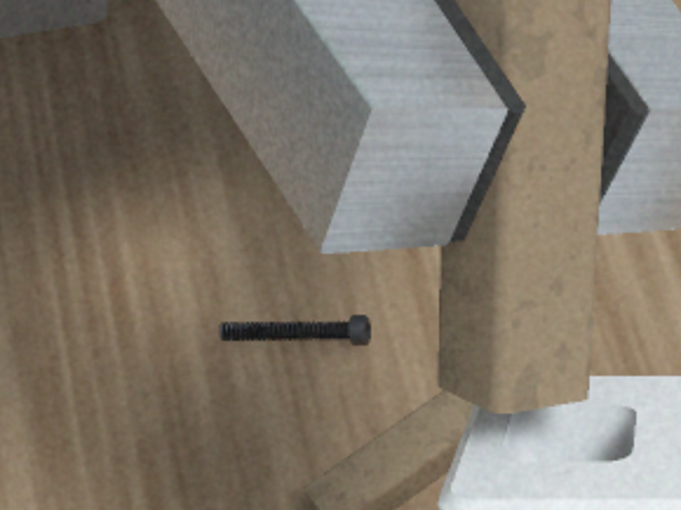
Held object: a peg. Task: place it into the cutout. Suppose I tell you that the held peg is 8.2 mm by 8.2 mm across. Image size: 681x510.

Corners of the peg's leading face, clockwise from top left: (431,384), (526,370), (594,399), (497,415)

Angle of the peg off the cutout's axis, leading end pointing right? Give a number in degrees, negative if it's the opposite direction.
-6.0

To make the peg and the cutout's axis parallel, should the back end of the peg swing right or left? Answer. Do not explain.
Left
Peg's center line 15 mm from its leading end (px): (521,176)
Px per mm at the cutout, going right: 13.8
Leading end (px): (513,391)

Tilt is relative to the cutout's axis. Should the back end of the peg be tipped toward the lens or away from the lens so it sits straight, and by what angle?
Toward the lens, 6.9°

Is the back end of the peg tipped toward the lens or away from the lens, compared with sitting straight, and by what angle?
Away from the lens, 6.9°
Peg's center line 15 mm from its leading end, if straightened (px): (497,181)
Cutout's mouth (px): (570,432)

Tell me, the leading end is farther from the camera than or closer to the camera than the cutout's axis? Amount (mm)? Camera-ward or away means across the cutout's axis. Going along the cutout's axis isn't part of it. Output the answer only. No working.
0.5 mm closer

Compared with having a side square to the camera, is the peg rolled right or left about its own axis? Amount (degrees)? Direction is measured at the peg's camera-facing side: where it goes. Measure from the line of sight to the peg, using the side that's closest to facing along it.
35.5 degrees right
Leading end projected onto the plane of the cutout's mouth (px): (516,438)
